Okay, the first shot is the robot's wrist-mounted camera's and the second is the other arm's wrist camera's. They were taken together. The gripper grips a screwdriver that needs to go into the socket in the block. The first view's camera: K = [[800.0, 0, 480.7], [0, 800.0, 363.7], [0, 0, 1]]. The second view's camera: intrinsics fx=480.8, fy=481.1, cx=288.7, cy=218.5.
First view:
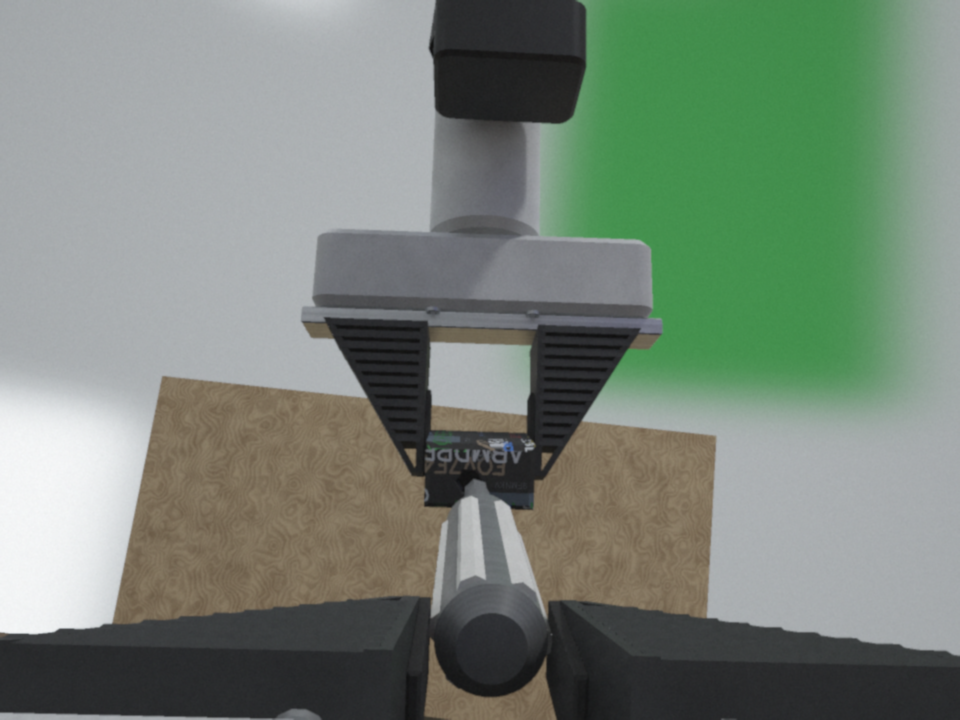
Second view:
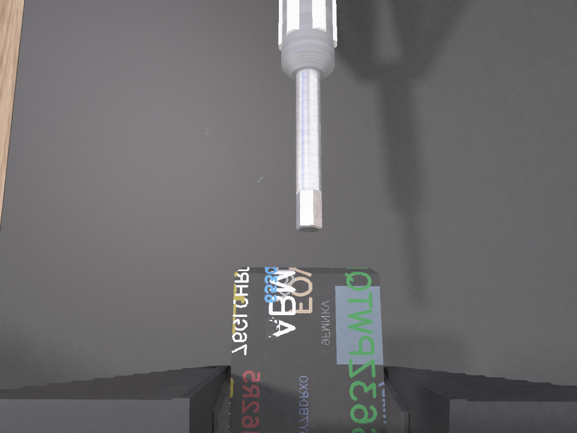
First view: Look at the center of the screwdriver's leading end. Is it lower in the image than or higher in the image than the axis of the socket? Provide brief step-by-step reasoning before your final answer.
Tip at (476, 490), socket at (468, 481)
Gap along the axis ≈ 11.9 mm
Pushed straight in, it lands at (475, 483)
Its miss has a component of 2.4 px down in the image
Scale that way ≈ 3.33 px/mm
Offset = 2.4 / 3.33 = 0.7 mm
Final answer: Lower
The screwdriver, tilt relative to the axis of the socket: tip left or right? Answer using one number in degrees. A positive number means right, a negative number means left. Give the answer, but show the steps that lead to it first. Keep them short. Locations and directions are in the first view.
Tip at (476, 490)
50 mm back along its center line: (480, 528)
If it were straight, that would be at (480, 528)
The difference has a component of 0.0 px right
At about 4.5 px/mm, that's 0.0 / 4.5 = 0.0 mm
Its tail end leans asin(0.0 / 50) = 0° that way
Final answer: 0
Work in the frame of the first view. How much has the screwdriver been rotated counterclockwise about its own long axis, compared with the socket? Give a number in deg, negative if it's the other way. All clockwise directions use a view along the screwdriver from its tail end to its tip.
-14
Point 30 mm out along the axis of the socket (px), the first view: (469, 499)
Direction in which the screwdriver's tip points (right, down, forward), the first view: [-0.02, -0.01, 1.00]
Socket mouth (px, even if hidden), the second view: (318, 274)
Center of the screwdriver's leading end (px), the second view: (309, 229)
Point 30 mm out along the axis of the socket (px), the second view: (316, 164)
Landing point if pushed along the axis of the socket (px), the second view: (309, 274)
